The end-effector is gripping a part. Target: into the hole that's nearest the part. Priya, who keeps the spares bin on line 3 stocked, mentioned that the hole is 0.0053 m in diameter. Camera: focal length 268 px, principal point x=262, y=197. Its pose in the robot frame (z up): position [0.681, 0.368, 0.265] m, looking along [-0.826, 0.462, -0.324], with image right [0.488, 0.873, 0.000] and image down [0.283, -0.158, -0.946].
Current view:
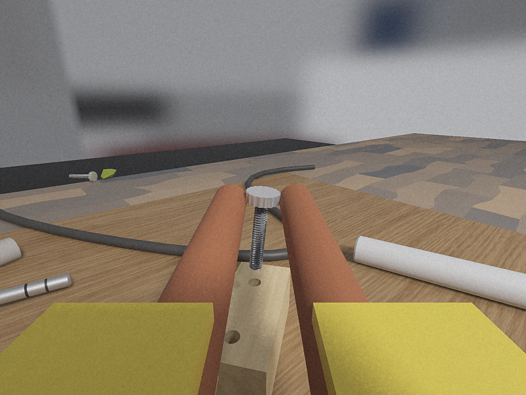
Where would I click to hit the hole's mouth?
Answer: x=254, y=282
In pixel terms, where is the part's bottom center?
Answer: x=255, y=266
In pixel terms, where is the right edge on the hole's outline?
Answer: x=261, y=282
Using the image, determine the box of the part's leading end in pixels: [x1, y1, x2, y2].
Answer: [249, 263, 261, 270]
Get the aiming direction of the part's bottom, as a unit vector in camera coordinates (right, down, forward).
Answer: [-0.10, 0.93, 0.35]
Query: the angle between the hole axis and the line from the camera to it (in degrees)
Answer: 54
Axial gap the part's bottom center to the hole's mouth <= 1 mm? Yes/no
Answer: no
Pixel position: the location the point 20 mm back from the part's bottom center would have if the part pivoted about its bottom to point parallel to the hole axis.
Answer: x=255, y=218
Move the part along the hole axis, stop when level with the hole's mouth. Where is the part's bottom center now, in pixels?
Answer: x=255, y=290
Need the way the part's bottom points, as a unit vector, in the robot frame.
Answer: [-0.07, -0.07, -0.99]
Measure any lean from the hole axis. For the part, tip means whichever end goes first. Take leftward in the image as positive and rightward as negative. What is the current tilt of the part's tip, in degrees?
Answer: 6°
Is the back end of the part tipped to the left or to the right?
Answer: right
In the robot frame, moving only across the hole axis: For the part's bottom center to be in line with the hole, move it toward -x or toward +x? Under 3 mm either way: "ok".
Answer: -x
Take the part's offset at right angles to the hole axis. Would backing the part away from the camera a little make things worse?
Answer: No
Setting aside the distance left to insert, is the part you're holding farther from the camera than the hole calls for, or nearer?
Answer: Nearer
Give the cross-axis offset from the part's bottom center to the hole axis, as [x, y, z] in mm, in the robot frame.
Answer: [-4.6, 1.9, 0.0]
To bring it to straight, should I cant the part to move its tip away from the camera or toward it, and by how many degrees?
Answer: Tip toward the camera, 2°
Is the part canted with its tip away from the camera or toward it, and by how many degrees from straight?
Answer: Tip away from the camera, 2°
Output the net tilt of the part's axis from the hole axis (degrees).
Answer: 6
